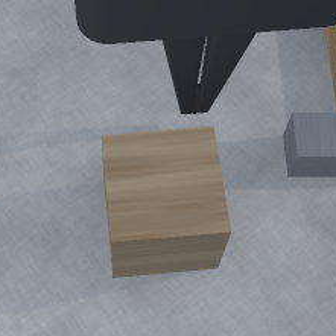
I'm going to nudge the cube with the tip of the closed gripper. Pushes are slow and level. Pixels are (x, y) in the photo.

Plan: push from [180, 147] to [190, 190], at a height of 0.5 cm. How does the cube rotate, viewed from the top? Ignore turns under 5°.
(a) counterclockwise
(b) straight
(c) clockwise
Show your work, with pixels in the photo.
In the photo, it goes mostly down.
The center of mass is at [161, 204]. Projected to the push's height, it's at [159, 220].
The push's line passes right of the center of mass.
Pushing down, right of the center of mass, turns it clockwise.
Answer: c
